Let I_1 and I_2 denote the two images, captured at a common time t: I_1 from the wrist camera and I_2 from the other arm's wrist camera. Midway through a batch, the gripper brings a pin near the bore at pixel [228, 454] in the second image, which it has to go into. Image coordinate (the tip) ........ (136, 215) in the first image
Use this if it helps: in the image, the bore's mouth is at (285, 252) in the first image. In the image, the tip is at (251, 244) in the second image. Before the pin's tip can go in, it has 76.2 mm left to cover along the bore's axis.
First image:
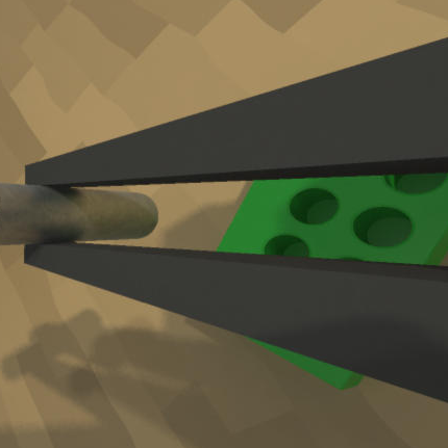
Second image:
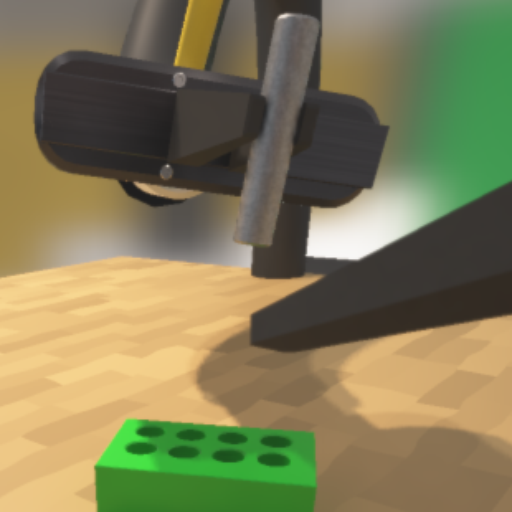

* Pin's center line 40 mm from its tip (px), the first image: (30, 214)
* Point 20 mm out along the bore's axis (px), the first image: (264, 245)
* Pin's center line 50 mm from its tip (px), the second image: (292, 47)
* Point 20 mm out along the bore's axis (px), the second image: (231, 405)
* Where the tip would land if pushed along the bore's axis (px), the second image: (236, 466)
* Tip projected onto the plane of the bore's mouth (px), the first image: (248, 250)

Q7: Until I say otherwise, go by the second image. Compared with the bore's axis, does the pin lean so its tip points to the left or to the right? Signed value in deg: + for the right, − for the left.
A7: -8

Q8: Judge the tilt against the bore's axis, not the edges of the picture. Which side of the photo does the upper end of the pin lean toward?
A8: The right.

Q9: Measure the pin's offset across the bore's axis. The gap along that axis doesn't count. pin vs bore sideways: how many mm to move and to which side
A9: 3.2 mm, left

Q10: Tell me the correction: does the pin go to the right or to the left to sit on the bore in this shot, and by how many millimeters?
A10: To the left, 3.2 millimeters

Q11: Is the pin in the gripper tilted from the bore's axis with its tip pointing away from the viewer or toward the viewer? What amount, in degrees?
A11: Toward, 3°

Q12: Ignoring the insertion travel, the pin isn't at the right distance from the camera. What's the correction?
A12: Move it farther from the camera.

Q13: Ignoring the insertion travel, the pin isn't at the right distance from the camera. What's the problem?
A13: It's too close to the camera.

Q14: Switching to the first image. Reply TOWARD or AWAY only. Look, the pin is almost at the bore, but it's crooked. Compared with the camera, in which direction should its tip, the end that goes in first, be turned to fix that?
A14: TOWARD

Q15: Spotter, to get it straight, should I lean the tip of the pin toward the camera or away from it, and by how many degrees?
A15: Toward the camera, 3°
